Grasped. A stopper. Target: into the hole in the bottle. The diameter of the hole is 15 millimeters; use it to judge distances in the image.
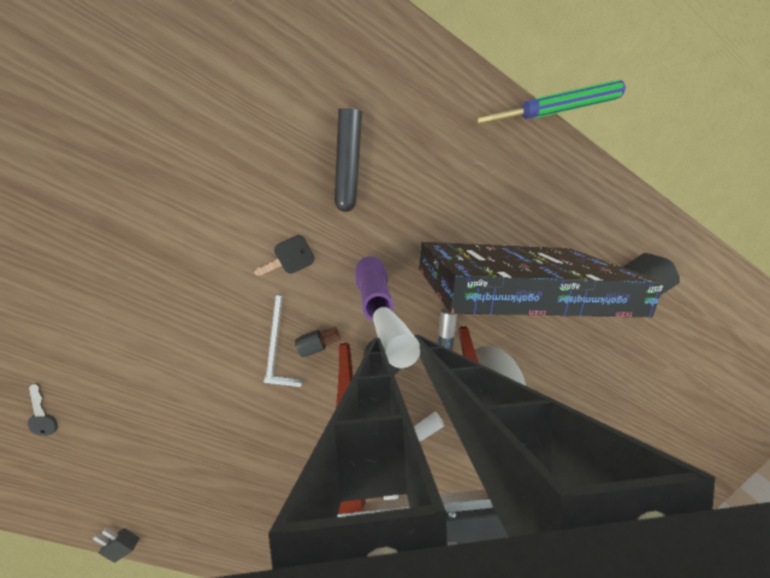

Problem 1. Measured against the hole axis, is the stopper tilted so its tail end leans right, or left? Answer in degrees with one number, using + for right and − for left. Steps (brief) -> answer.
Tip at (383, 317)
30 mm back along its center line: (395, 337)
If it were straight, that would be at (389, 342)
The difference has a component of 6.8 px right
At about 2.09 px/mm, that's 6.8 / 2.09 = 3.3 mm
Its tail end leans asin(3.3 / 30) = 6° that way, so its tip points left
=> +6
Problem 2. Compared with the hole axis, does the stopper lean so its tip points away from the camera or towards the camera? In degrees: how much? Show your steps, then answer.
If it were straight, the stopper would be seen about 25° from end-on
It's seen about 22° from end-on
Its tail end leans 25 - 22 = 3° towards the camera, so its tip points away from the camera
=> 3° away
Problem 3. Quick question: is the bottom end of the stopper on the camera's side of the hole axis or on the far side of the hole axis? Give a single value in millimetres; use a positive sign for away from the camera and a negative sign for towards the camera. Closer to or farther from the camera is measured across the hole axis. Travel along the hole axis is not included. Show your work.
Tip at (383, 317), hole at (378, 307)
Gap along the axis ≈ 17.6 mm
Pushed straight in, it lands at (380, 305)
Its miss has a component of 1.8 px towards the camera
Scale that way ≈ 1.52 px/mm
Offset = 1.8 / 1.52 = 1.2 mm
=> -1.2
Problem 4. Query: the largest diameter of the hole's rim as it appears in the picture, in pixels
25
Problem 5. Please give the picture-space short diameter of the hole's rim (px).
23
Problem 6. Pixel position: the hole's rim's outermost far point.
(380, 318)
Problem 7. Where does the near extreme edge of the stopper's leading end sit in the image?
(380, 307)
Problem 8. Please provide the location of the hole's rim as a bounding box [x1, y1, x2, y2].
[365, 296, 390, 318]
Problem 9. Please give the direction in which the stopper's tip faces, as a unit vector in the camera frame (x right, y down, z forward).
[-0.20, -0.25, 0.95]
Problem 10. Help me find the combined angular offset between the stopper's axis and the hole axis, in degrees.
7
